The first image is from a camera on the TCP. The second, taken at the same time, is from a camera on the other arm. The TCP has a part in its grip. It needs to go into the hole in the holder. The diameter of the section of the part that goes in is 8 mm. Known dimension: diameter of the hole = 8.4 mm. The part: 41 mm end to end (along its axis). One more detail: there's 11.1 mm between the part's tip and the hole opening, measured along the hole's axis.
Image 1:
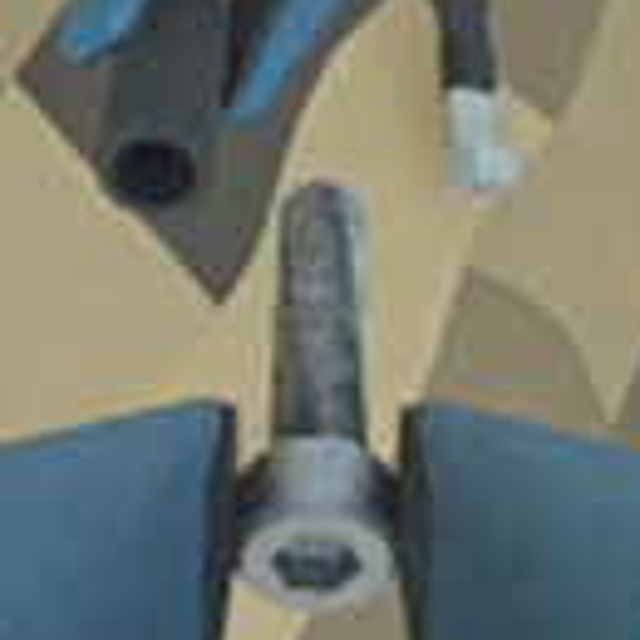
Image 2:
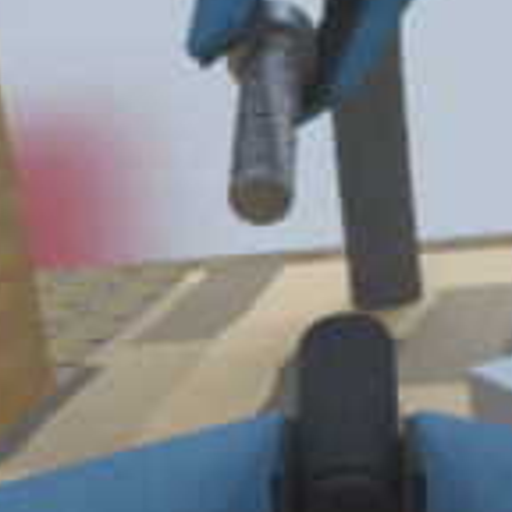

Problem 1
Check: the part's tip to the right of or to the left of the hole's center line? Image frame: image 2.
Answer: left

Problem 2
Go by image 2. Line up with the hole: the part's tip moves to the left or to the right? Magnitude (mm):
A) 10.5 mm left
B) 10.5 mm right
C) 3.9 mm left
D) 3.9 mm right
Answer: B

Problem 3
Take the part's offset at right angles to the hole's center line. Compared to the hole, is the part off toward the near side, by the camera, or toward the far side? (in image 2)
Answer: Toward the near side, 12.9 mm.
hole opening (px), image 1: (154, 174)
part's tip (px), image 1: (321, 211)
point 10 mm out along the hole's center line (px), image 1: (146, 240)
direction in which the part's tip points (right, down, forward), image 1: [-0.02, -0.64, 0.77]
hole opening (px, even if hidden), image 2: (346, 347)
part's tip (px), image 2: (260, 200)
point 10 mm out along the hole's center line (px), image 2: (345, 294)
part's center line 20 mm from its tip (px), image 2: (267, 113)
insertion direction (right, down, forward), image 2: [0.04, 0.62, -0.78]
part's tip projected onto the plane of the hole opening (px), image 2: (256, 256)
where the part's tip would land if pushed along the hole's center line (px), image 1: (322, 139)

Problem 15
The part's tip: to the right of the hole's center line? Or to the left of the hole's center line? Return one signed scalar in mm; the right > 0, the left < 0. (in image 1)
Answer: 15.7

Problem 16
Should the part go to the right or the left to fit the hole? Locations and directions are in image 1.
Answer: It should go to the left.
